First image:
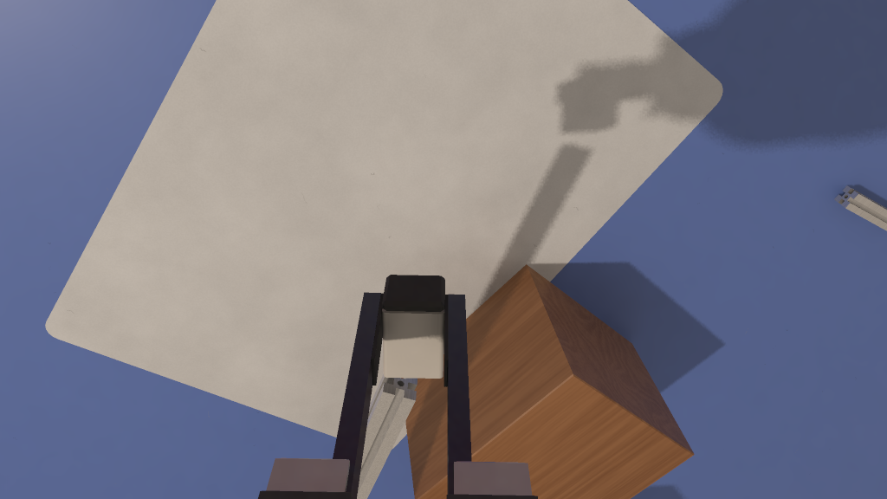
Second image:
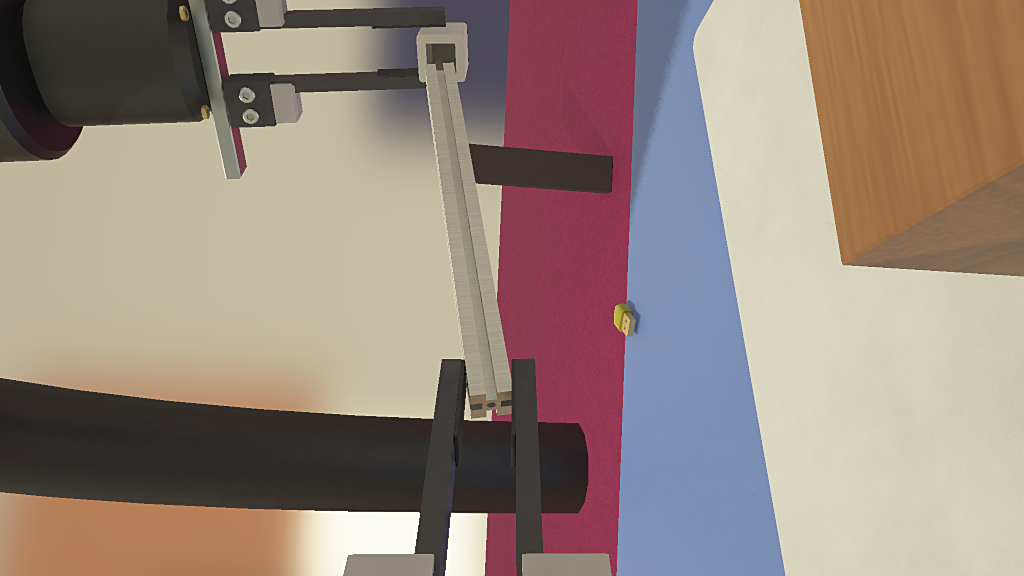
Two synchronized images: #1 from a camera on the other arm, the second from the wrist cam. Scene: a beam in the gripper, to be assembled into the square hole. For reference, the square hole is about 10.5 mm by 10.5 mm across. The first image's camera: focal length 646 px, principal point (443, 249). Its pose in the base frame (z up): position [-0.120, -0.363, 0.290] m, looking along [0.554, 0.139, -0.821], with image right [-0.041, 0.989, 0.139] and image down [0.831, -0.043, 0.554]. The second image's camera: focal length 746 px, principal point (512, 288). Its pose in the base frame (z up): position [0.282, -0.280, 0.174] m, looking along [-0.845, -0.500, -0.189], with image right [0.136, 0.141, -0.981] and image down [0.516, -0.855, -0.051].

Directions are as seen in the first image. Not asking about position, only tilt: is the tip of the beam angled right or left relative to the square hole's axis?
right
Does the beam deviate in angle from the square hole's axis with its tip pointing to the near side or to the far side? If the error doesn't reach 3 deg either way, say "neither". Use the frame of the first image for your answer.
near side
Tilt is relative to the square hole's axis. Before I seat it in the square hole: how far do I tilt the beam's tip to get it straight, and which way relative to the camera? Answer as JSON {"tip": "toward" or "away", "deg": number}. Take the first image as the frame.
{"tip": "away", "deg": 10}
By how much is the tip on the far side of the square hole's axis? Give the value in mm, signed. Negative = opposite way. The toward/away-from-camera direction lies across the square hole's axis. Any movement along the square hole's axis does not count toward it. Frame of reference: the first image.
0.3
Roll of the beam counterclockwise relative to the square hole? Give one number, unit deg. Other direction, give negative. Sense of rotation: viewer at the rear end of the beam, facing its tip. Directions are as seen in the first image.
0
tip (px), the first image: (400, 383)
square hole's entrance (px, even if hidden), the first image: (414, 360)
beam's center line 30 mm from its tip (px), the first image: (372, 445)
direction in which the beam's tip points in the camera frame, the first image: [0.34, -0.77, -0.54]
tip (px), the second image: (439, 76)
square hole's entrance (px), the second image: (441, 58)
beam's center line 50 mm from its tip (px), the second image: (454, 168)
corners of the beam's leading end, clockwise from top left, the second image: (424, 64), (453, 62), (454, 87), (426, 89)
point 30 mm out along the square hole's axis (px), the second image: (433, 80)
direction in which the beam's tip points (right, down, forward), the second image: [-0.15, -0.75, 0.65]
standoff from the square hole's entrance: 8.4 mm
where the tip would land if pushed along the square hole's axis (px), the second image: (441, 70)
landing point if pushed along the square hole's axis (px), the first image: (400, 360)
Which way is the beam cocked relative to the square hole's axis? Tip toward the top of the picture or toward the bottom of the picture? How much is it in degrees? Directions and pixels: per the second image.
up, 19 deg
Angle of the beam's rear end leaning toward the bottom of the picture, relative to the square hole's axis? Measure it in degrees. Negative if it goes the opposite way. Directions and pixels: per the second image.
19
